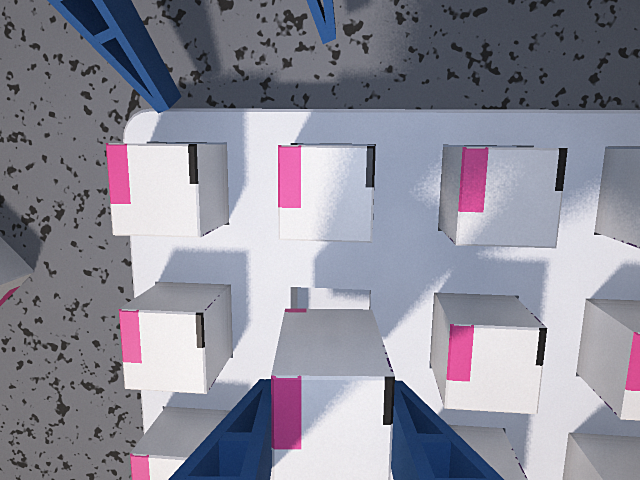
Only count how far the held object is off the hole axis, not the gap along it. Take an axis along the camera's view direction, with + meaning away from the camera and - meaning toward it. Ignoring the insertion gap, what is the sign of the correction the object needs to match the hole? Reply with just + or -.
+
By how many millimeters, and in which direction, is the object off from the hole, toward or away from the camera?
0.6 mm toward the camera
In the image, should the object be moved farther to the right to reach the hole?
No
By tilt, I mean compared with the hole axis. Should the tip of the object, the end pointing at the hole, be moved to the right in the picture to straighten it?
Yes
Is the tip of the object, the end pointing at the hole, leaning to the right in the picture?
No
